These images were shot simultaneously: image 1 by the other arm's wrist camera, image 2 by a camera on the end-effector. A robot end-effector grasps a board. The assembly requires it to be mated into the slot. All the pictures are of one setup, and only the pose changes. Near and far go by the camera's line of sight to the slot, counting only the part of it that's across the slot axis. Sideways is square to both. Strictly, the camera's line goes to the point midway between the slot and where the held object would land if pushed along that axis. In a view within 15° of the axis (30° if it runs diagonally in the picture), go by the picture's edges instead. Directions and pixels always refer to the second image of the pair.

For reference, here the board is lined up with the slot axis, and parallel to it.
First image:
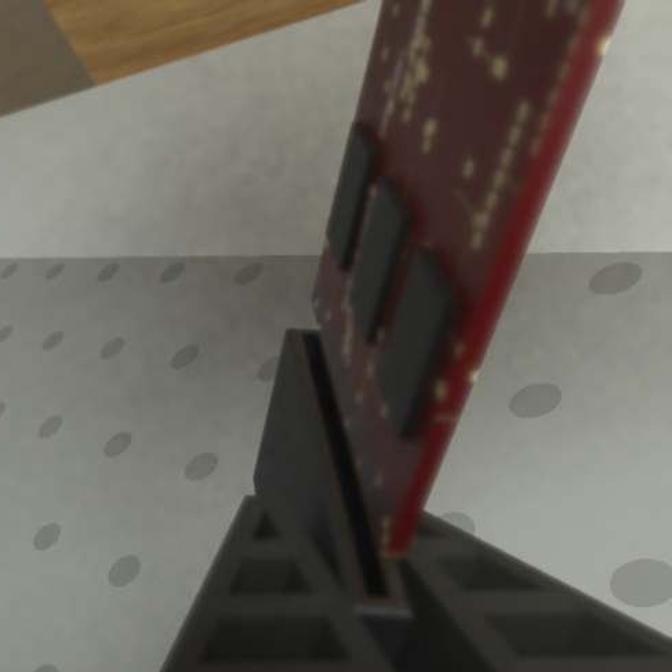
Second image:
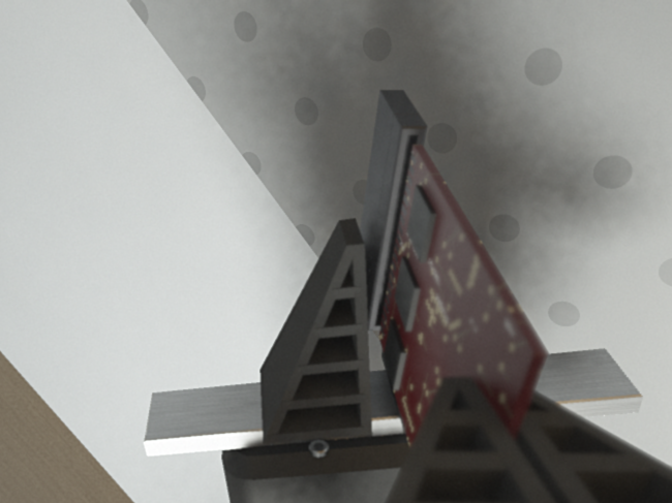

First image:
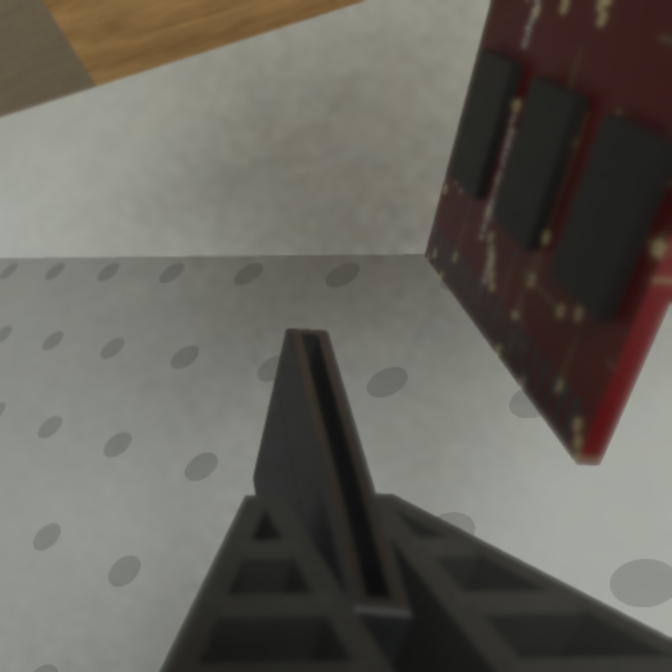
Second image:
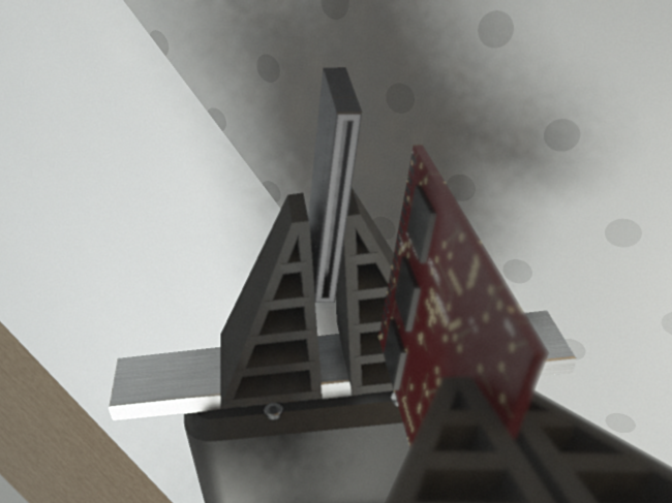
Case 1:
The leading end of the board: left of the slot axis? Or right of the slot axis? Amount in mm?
Right, 10.4 mm
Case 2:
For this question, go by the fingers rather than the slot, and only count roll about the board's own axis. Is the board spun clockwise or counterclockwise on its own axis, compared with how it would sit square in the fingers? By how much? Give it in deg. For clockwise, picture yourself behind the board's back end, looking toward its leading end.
0°
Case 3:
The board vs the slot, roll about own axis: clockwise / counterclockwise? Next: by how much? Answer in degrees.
0°
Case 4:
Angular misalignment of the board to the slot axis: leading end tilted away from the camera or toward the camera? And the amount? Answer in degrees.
Away, 6°
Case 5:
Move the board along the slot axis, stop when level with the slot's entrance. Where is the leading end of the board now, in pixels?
(387, 217)
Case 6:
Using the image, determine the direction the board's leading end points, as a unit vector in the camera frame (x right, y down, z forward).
[0.02, -0.62, 0.78]

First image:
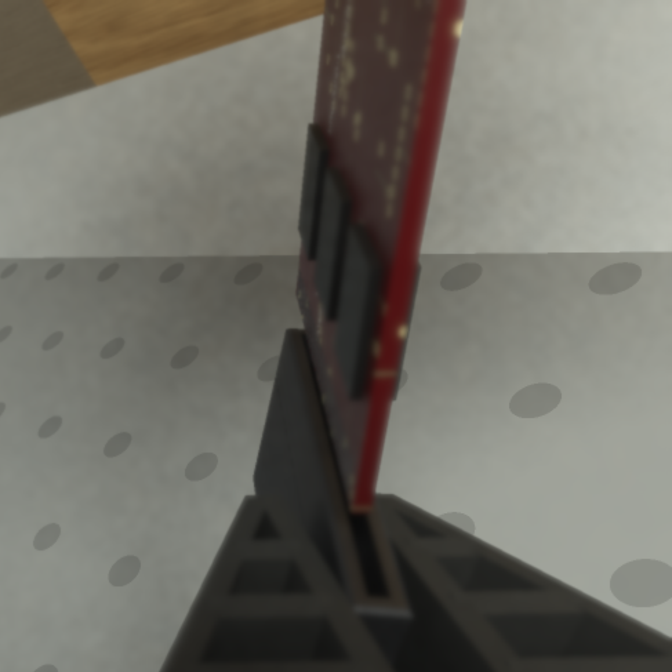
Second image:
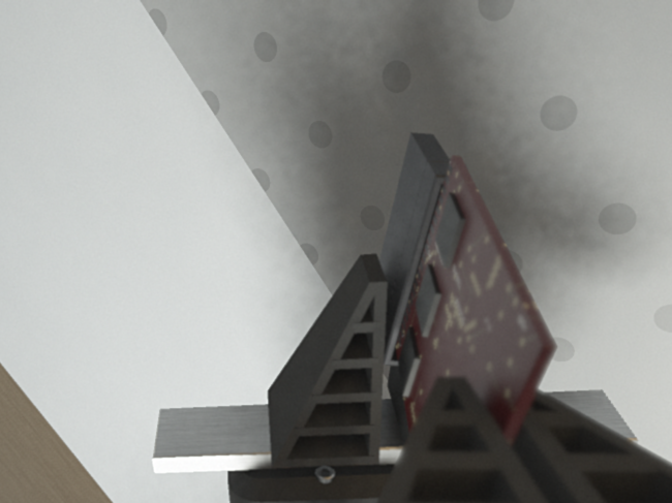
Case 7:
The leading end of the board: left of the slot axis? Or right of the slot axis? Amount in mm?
Right, 2.9 mm
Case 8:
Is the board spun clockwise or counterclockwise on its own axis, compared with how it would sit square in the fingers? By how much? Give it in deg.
Clockwise, 5°
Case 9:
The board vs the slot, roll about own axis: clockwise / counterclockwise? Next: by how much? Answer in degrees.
Clockwise, 1°
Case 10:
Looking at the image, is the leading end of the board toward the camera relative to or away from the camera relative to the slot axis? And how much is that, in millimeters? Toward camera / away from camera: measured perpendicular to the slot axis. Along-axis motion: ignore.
Toward, 5.9 mm
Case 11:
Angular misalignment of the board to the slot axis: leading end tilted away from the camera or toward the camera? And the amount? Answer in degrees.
Away, 5°
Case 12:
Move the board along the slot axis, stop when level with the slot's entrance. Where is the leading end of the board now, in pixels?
(422, 253)
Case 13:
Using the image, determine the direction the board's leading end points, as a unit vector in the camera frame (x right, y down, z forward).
[0.12, -0.59, 0.80]

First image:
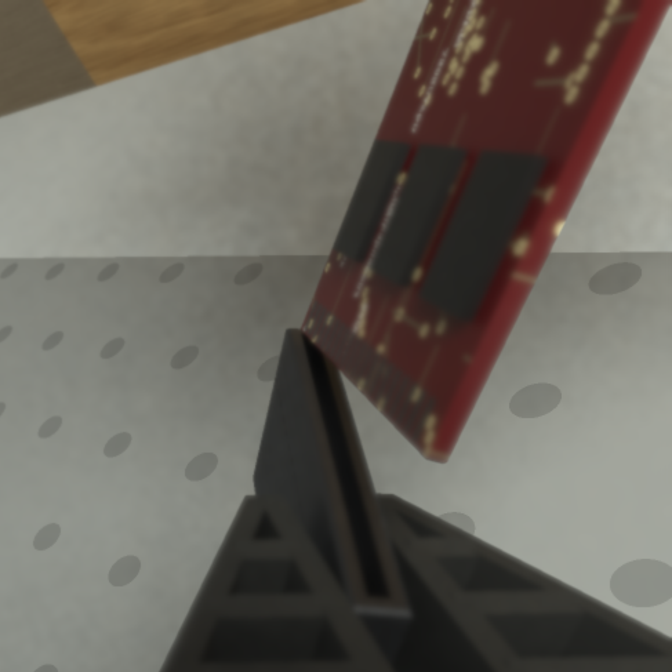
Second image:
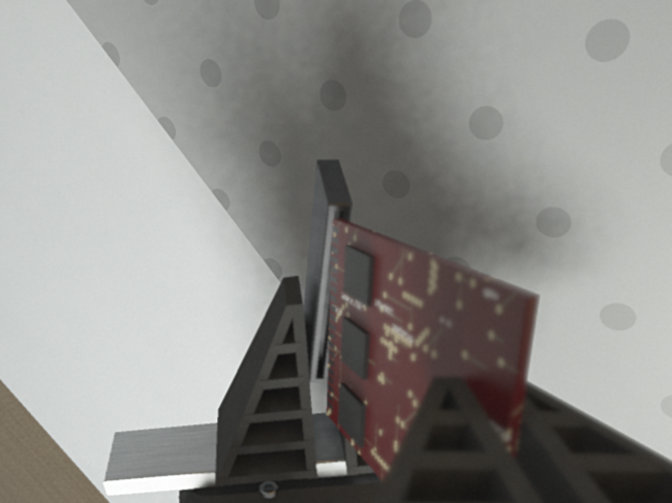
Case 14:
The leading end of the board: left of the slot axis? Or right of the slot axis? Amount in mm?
Right, 0.1 mm
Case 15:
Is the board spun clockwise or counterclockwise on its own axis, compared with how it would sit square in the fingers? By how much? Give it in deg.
Counterclockwise, 2°
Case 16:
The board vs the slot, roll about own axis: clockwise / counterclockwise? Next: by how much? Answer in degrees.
0°
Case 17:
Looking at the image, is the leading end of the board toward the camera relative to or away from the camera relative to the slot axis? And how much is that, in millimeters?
0.0 mm
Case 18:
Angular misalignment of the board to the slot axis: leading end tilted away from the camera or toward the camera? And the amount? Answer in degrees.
Away, 14°
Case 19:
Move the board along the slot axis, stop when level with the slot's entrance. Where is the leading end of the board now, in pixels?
(328, 302)
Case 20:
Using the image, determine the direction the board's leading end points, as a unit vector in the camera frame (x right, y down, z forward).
[-0.19, -0.35, 0.92]

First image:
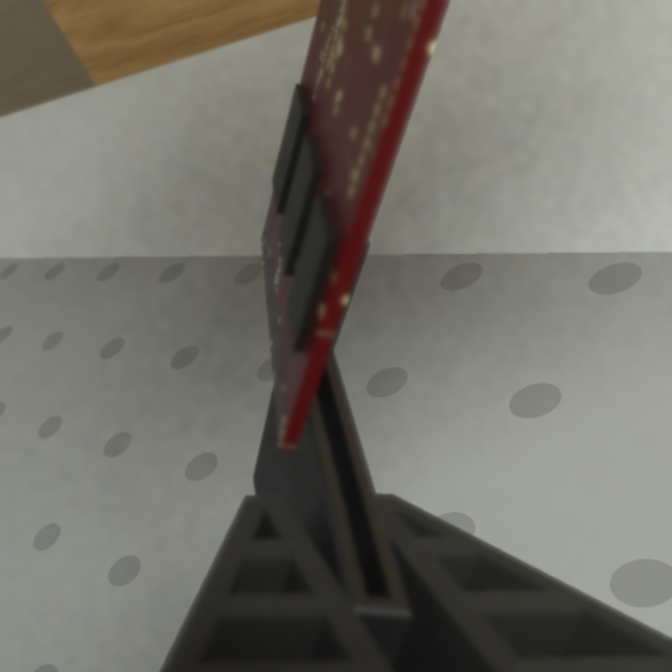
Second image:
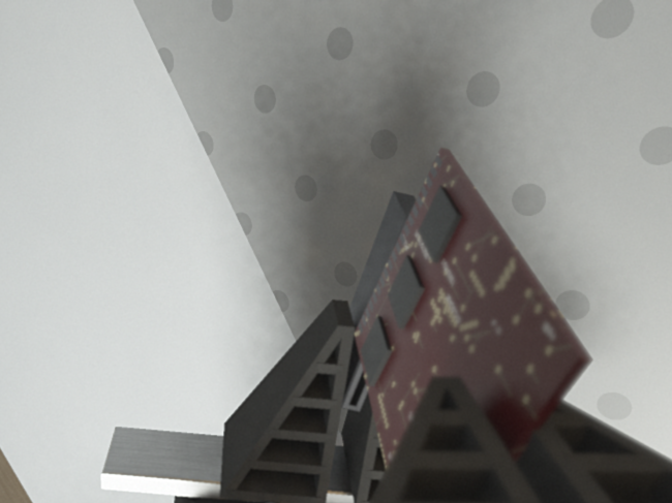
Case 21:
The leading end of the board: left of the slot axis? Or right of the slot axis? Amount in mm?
Right, 7.8 mm
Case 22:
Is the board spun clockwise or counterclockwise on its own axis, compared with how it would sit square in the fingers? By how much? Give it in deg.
Clockwise, 14°
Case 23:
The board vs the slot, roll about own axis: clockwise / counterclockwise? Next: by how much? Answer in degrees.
Clockwise, 2°
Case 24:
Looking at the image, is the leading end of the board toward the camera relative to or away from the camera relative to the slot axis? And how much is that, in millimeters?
Toward, 18.1 mm
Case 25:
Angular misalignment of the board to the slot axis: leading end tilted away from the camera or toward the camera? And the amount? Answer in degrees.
Toward, 5°
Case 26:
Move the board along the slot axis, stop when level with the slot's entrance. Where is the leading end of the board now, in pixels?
(395, 246)
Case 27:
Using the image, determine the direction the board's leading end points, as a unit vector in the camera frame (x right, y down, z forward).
[0.02, -0.62, 0.78]
